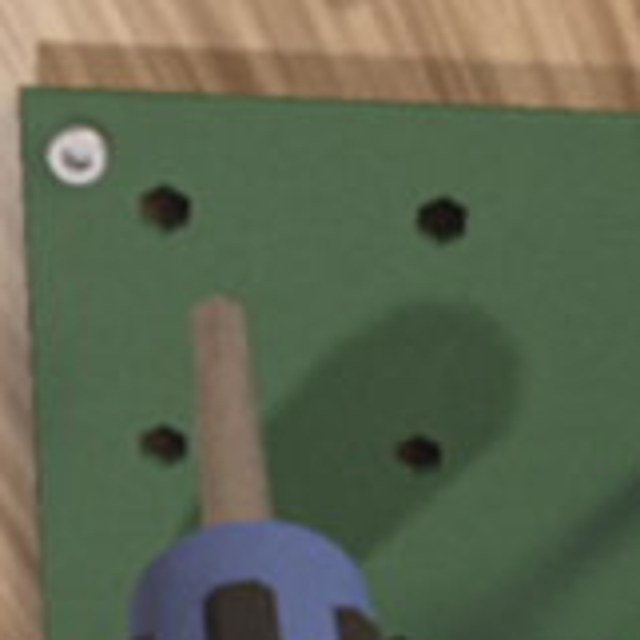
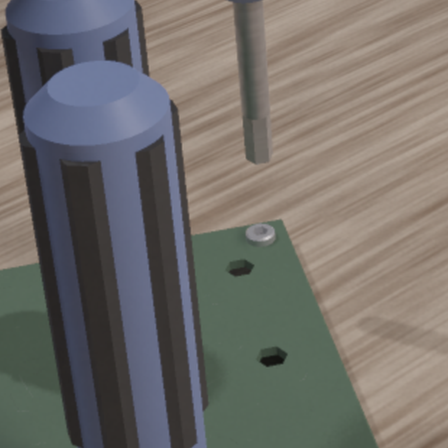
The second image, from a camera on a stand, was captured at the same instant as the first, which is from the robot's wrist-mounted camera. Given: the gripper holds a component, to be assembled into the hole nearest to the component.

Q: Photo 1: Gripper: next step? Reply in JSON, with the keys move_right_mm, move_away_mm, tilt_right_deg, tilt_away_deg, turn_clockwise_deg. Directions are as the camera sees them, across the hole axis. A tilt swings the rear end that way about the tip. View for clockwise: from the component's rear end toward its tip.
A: {"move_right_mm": -5.6, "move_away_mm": 4.6, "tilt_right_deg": -6, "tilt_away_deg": -1, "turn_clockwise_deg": 2}

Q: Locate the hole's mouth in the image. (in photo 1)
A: [164, 210]

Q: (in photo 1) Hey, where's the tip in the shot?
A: [216, 318]

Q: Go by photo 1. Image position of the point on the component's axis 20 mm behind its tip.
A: [231, 460]

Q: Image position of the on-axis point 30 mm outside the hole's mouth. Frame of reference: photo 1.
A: [141, 377]

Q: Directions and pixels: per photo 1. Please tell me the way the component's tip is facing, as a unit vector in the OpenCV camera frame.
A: [-0.08, -0.61, 0.79]

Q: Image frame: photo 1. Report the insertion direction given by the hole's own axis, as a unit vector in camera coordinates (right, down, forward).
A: [0.01, -0.60, 0.80]

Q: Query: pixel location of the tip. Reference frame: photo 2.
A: [259, 157]

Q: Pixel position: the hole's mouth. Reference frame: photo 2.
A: [239, 267]

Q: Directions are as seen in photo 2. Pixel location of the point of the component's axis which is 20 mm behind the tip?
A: [252, 62]

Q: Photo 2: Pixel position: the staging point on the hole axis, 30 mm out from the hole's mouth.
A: [228, 129]

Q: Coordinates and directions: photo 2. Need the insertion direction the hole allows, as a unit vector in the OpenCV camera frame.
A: [0.06, 0.86, 0.50]

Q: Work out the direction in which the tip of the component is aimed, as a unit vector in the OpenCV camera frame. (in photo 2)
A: [0.05, 0.81, 0.59]

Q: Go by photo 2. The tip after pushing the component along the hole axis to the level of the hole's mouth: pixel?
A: [268, 282]

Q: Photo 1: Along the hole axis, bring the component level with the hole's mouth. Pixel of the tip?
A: [228, 173]
